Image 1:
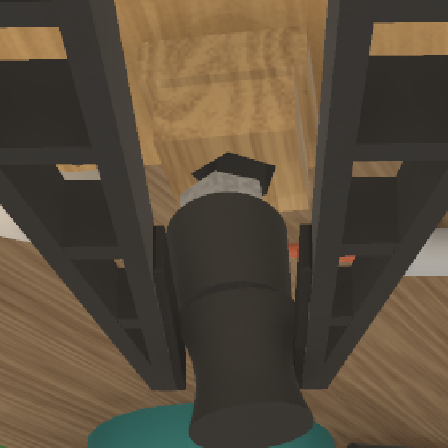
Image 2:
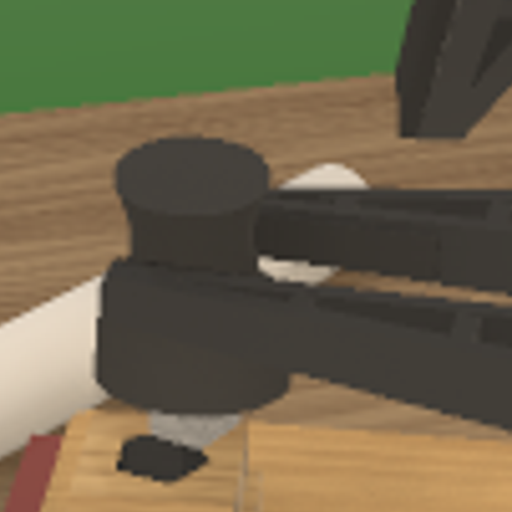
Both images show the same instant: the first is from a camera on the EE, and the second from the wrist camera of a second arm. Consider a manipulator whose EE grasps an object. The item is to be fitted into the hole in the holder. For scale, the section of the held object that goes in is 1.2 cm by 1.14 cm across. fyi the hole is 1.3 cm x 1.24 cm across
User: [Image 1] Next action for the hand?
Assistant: Swing the object's tail end 6.7 degrees left, pivoting on its tip. Move the object 2 mm right and 4 mm to the far side. Then slide it straight in.
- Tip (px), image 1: [221, 193]
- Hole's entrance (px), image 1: [235, 177]
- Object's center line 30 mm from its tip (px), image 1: [245, 382]
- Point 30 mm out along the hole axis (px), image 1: [236, 362]
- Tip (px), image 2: [192, 421]
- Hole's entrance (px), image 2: [161, 456]
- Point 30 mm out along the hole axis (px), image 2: [163, 250]
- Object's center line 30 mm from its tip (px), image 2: [191, 225]
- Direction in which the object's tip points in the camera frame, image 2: [0.02, 0.76, 0.65]
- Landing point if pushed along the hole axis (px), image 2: [191, 452]
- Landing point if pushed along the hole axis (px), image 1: [221, 164]
